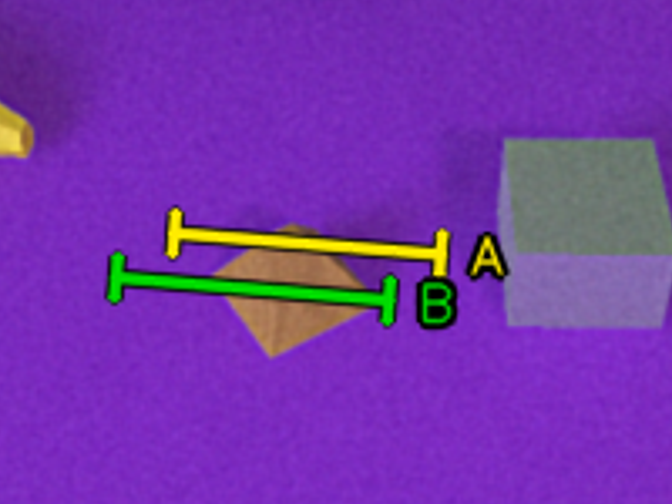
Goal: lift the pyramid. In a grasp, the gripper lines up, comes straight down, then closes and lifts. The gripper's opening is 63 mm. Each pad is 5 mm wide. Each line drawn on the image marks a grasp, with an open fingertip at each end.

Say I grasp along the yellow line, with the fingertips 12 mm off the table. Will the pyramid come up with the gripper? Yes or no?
No
